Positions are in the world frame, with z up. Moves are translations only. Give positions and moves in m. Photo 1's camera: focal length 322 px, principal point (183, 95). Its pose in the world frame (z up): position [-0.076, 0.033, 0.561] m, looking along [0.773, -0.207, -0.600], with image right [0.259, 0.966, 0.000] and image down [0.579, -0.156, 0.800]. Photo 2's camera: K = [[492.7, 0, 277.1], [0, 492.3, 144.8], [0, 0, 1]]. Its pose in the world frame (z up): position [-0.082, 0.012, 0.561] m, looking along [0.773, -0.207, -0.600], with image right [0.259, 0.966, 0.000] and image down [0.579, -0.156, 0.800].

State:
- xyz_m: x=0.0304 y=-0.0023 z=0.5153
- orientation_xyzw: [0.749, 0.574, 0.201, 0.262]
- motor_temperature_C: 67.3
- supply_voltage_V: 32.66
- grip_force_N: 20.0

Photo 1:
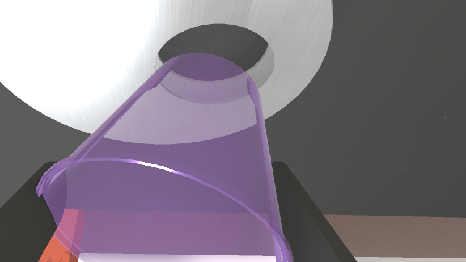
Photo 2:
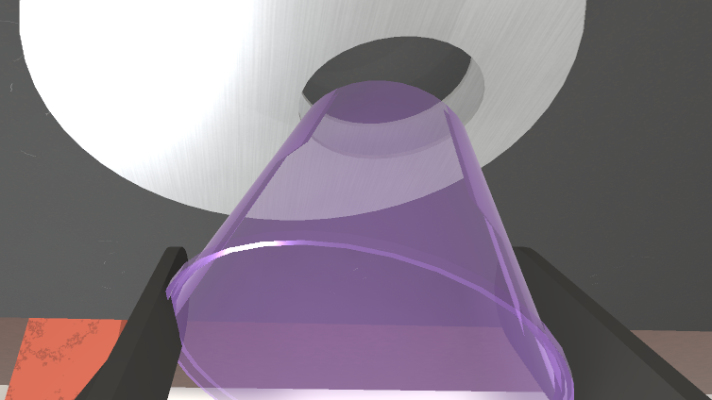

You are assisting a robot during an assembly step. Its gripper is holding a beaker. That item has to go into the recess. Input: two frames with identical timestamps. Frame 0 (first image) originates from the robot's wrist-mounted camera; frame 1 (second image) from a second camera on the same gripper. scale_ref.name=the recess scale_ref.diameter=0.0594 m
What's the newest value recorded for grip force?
20.0 N

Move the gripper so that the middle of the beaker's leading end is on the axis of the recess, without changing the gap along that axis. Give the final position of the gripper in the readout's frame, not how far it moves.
x=0.0331 y=0.0030 z=0.5153
